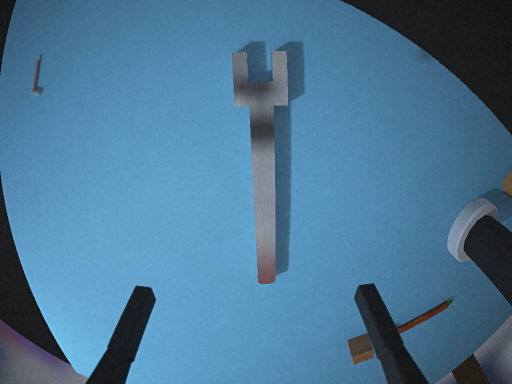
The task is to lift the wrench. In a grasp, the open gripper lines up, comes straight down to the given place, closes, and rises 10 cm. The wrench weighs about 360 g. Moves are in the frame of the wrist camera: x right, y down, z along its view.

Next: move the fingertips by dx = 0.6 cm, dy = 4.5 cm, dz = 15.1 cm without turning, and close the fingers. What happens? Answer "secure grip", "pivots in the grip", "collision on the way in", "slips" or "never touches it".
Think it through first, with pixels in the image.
Open fingertips: (220, 275) and (301, 274)
Their height above the table: 0.5 cm
Way in: clear.
The fingers overlap it by 0.5 cm from their tips.
Width at the pads: 1.7 cm
Once gripped, the pads press on it head-on.
Weight: about 360 g
Center of mass: (263, 175), 11.1 cm horizontally from the middle of where it's gripped
That's more twist than the pads can resist.
Answer: pivots in the grip

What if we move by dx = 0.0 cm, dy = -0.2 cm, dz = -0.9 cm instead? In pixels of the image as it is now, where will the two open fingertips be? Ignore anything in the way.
(145, 298) and (364, 296)

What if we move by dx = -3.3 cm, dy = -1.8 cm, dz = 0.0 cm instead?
(89, 248) and (279, 256)

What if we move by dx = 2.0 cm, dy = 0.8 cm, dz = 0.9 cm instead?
(204, 305) and (382, 294)

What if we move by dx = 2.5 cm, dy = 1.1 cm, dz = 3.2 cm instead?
(222, 293) and (371, 284)

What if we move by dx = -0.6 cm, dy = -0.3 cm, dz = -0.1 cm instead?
(140, 287) and (344, 287)

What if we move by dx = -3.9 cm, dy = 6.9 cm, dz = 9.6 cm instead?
(164, 316) and (260, 321)

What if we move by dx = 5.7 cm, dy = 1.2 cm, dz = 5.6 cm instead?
(277, 279) and (395, 268)

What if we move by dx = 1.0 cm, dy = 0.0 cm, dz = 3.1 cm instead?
(193, 273) and (350, 269)
